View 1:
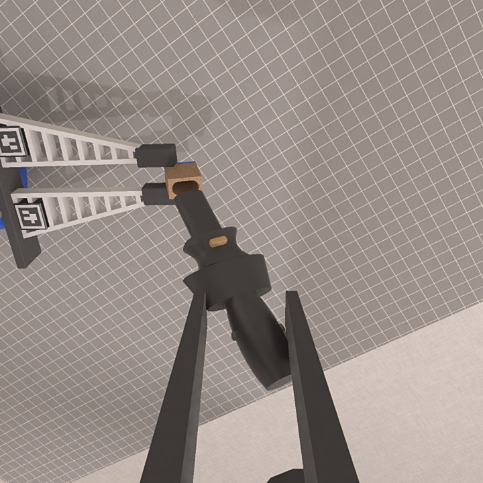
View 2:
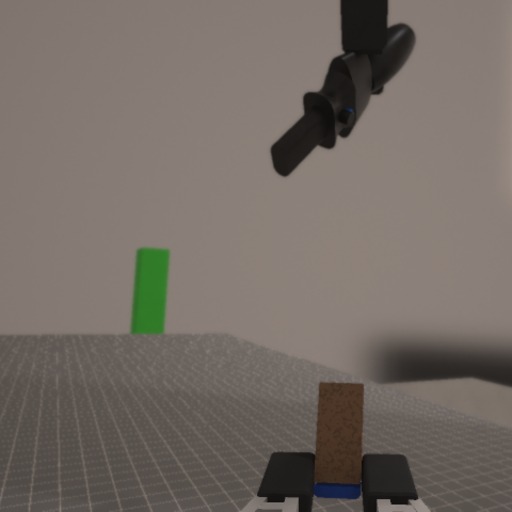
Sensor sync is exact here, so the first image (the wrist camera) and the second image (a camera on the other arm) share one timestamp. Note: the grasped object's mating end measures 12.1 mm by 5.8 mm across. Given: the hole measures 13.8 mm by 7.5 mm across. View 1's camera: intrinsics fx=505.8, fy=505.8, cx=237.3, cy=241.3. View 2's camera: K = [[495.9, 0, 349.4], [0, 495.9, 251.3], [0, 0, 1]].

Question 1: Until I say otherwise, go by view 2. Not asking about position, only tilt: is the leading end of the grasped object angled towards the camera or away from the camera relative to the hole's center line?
towards

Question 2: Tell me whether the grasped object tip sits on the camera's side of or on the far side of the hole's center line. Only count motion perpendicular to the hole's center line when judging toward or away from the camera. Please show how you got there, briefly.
View 2: leading end at [279, 162], hole at [342, 385]
View 1: leading end at [188, 196], hole at [185, 187]
Let g be the gap along the axis, d the offset away from view 2's camera, and s the offset to the right in view 2
s ≈ -21.9 mm
In view 2 it looks 63.5 mm out along the axis: 1.0 g - 0.08 d - 0.01 s = 63.5
In view 1 it looks -0.1 mm across the axis (right is positive): 0.99 d - 0.11 s = -0.1
Solving: g = 63.1 mm, d = -2.5 mm
Answer: camera's side

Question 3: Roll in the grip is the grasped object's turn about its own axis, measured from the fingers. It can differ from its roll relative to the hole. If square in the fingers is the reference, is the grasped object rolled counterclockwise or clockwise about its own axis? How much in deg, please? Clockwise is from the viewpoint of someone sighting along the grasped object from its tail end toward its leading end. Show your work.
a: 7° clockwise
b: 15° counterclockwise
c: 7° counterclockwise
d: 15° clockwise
Across its leading end, its midline runs from [271, 158] to [286, 165]
Square in the fingers, that would run from [271, 157] to [286, 167]
So it's rolled about 15° clockwise
Answer: d

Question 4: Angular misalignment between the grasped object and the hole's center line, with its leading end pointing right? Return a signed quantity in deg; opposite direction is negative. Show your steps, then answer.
Leading end at [279, 162]
50 mm back along its center line: [365, 75]
If it were straight, that would be at [292, 29]
The difference has a component of 76.5 px right
At about 2.95 px/mm, that's 76.5 / 2.95 = 25.9 mm
Its tail end leans asin(25.9 / 50) = 31° that way, so its leading end points left
Answer: -31

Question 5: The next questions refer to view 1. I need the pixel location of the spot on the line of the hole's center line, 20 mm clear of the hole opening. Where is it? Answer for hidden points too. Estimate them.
[190, 202]

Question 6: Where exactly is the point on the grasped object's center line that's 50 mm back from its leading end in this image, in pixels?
[244, 306]

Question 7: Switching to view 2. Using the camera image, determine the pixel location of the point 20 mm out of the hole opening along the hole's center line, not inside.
[345, 311]

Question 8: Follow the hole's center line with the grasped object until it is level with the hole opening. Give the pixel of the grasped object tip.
[257, 381]

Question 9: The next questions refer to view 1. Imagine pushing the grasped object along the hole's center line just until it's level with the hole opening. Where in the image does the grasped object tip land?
[172, 147]

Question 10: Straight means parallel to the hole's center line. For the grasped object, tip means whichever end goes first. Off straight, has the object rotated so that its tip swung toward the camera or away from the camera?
Toward the camera
